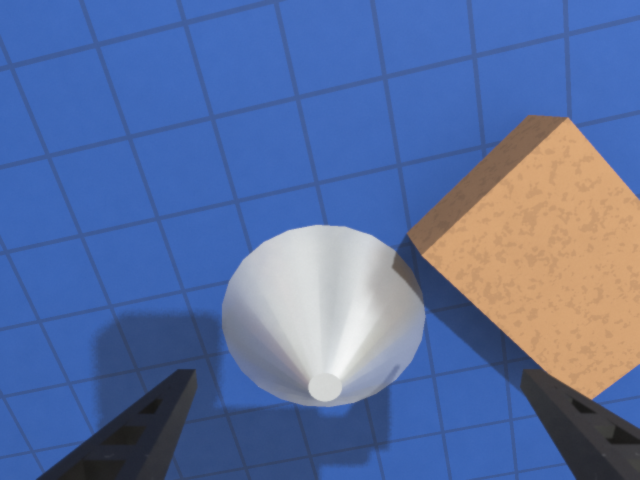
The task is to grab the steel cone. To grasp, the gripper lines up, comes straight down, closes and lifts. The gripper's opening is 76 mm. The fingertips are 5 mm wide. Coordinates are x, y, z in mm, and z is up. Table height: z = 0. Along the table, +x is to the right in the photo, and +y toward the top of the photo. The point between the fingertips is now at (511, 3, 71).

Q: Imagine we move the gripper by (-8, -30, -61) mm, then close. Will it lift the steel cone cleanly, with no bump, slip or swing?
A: No

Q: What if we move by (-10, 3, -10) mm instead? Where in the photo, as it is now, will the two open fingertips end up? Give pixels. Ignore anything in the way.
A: (166, 345) and (466, 346)

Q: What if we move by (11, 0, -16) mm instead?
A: (252, 341) and (534, 341)
